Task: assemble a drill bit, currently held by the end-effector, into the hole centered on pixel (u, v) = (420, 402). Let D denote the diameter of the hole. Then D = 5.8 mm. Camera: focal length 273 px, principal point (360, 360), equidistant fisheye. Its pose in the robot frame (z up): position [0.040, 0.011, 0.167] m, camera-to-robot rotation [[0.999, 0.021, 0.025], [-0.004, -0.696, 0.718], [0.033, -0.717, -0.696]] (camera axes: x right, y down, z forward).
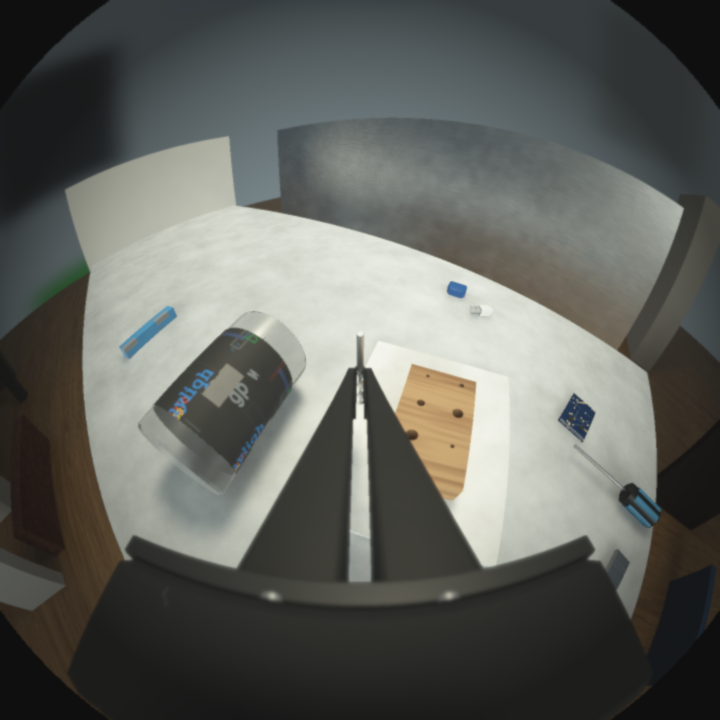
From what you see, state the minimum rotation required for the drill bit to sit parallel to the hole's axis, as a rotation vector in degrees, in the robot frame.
[-1, 2, 0]
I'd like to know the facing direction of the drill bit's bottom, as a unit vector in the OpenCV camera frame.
[0.00, 0.70, 0.71]
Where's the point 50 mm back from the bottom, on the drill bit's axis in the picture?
(360, 347)
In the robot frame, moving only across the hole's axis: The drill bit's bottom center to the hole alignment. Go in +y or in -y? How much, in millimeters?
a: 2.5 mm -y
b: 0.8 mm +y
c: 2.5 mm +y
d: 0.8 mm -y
c
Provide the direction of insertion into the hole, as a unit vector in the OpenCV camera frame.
[-0.03, 0.72, 0.70]
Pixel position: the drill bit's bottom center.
(360, 403)
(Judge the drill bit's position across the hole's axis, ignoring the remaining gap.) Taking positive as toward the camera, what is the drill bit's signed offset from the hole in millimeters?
+12.1 mm
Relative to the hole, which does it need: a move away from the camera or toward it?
away
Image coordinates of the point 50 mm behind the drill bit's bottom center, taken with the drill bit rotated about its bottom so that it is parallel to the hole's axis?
(363, 345)
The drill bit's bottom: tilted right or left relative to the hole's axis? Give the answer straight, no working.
Right
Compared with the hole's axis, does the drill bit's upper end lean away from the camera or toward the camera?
Toward
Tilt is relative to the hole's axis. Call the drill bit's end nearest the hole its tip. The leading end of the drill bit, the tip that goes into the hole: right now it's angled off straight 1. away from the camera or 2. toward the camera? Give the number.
1
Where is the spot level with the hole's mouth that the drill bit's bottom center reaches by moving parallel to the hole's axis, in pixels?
(360, 405)
